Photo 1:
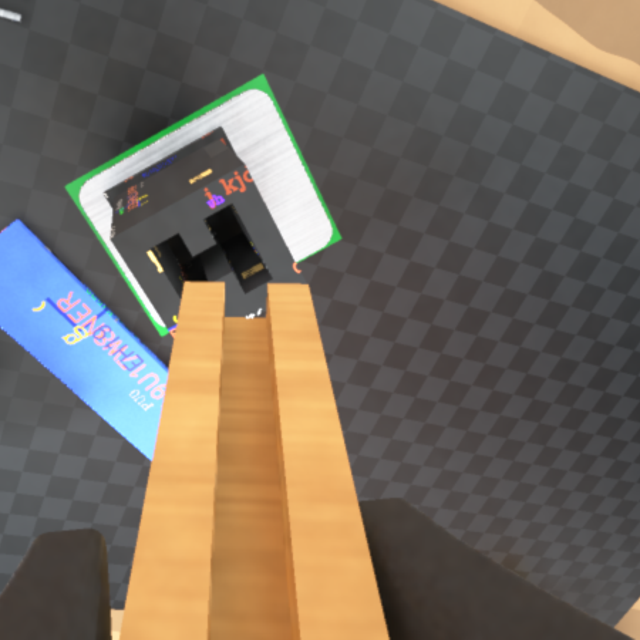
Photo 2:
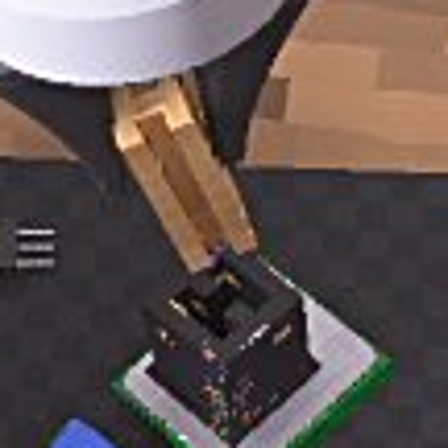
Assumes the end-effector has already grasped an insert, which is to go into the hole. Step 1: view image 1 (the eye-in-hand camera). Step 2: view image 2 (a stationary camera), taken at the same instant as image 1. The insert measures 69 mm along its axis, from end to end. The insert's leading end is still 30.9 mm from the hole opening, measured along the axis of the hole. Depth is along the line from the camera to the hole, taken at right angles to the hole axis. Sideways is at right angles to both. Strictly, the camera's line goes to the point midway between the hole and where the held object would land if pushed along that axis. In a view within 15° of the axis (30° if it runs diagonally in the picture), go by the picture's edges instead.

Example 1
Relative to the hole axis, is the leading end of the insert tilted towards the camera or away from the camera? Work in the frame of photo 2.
away
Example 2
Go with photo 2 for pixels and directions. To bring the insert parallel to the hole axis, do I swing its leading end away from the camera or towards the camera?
towards
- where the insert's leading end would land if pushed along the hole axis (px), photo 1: (216, 263)
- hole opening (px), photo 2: (222, 298)
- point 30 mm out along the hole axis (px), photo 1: (238, 331)
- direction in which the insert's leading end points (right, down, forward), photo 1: [0.06, -0.41, 0.91]
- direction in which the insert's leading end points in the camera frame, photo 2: [0.25, 0.51, 0.83]
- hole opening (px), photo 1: (212, 264)
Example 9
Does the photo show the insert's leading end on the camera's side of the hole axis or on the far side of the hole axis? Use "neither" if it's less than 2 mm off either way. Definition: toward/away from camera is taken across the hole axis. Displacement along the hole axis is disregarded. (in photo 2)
neither
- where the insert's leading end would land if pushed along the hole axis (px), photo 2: (224, 297)
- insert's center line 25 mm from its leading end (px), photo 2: (191, 187)
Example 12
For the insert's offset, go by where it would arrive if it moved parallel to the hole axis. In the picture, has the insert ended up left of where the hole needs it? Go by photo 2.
No
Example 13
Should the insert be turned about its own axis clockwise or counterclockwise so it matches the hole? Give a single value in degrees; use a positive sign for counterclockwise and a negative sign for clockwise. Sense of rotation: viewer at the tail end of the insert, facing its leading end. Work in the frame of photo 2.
+28
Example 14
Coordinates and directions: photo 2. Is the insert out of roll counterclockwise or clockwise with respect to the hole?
clockwise
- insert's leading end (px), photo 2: (214, 231)
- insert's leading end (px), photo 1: (244, 332)
